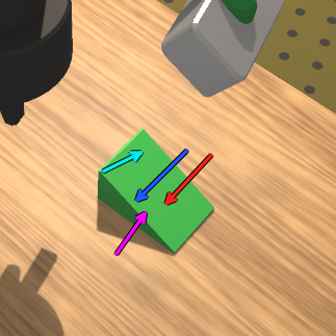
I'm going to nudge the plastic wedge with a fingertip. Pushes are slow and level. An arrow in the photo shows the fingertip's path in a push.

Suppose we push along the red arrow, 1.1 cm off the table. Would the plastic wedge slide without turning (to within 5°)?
No.
